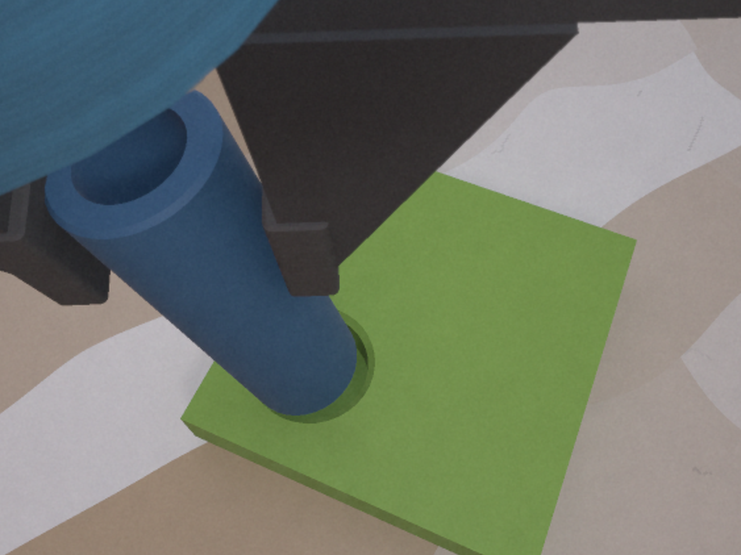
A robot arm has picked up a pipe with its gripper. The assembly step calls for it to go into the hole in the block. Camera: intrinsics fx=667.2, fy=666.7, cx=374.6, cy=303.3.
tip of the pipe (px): (302, 361)
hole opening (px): (311, 362)
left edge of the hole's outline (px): (256, 376)
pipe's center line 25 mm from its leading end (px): (266, 318)
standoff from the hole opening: 4.6 mm
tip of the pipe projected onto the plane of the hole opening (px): (304, 367)

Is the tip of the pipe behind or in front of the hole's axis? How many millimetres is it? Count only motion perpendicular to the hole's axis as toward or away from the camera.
1.0 mm in front

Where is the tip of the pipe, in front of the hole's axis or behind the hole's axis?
in front

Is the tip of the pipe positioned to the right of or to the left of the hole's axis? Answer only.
left

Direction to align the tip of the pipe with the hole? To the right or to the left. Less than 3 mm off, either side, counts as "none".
none

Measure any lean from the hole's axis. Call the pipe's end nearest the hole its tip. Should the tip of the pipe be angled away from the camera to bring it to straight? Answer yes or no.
yes

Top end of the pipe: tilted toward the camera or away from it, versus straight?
Away

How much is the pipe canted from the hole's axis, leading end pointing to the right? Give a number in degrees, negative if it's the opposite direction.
12
